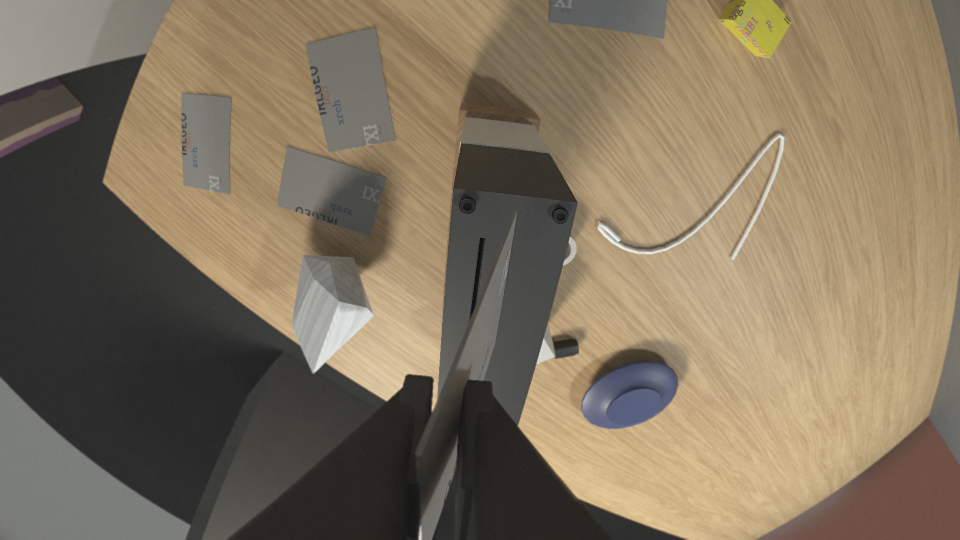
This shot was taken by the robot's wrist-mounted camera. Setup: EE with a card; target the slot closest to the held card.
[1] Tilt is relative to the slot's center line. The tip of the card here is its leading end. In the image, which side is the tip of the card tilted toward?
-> Right
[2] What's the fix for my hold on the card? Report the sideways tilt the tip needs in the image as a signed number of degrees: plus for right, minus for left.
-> -13°
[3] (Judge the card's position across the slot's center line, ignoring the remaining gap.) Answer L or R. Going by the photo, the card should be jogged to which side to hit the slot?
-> L
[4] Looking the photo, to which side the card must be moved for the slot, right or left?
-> Left
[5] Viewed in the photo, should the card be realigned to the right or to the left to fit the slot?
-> Left
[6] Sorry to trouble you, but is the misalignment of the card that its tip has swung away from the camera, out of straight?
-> Yes
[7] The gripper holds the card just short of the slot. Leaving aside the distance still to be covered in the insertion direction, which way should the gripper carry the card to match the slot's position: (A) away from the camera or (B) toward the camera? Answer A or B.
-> A
